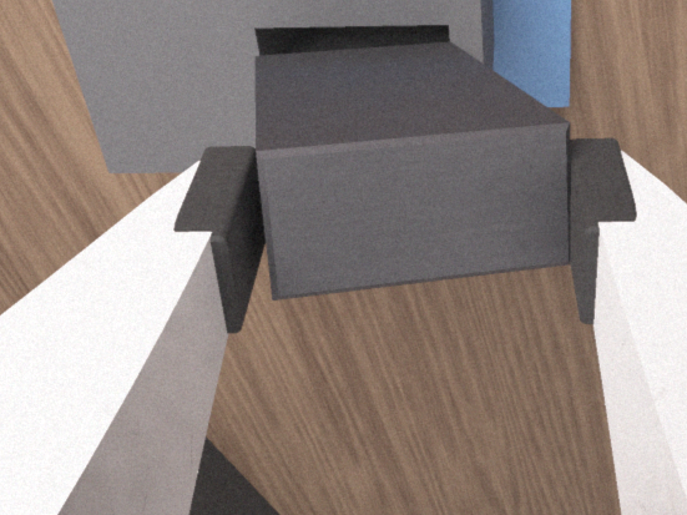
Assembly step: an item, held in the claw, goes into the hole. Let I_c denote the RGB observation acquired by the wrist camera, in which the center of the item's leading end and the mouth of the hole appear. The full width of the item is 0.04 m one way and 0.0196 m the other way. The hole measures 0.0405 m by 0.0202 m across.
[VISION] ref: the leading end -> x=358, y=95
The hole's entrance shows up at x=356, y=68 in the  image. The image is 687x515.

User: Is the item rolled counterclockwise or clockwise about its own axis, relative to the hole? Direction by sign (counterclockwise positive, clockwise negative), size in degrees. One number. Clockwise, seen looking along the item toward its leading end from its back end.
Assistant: -2
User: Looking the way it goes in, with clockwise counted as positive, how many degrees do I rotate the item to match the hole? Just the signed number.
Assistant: -2
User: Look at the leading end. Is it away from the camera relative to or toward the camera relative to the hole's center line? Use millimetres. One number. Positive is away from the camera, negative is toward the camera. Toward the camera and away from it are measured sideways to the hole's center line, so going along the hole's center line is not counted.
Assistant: 1.2
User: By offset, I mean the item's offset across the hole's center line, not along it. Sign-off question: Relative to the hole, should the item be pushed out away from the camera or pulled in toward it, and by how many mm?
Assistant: In toward the camera, 1.2 mm
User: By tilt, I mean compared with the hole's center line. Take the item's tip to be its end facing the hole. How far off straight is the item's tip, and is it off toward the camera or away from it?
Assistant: 25°, away from the camera
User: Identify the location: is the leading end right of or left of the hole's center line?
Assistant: Right
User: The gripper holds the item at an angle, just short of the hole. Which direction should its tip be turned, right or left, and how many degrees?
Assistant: Right, 8 degrees
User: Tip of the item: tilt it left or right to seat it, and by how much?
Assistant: Right by 8°
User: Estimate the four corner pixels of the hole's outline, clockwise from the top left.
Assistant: x=254, y=28, x=448, y=24, x=454, y=107, x=270, y=109
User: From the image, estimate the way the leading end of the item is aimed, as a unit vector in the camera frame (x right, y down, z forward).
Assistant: [-0.22, -0.26, 0.94]
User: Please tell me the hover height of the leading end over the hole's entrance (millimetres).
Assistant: 8.2
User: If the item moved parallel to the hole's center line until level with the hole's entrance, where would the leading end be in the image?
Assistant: x=363, y=75
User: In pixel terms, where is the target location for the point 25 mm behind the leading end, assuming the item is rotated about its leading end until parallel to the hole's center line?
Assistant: x=340, y=166
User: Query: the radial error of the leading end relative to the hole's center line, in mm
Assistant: 2.0
